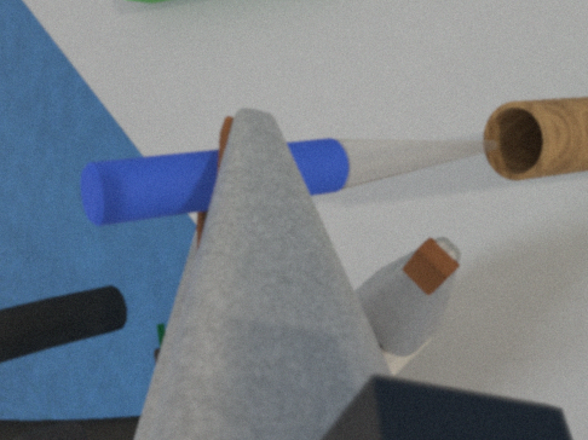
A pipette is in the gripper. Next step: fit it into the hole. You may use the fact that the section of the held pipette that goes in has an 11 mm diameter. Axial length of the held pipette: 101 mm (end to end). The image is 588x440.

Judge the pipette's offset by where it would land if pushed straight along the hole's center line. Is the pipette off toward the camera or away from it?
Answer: away
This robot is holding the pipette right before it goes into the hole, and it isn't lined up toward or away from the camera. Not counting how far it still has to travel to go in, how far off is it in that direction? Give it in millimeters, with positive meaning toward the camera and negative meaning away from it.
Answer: -5.9 mm
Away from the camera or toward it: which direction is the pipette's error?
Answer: Away from the camera.
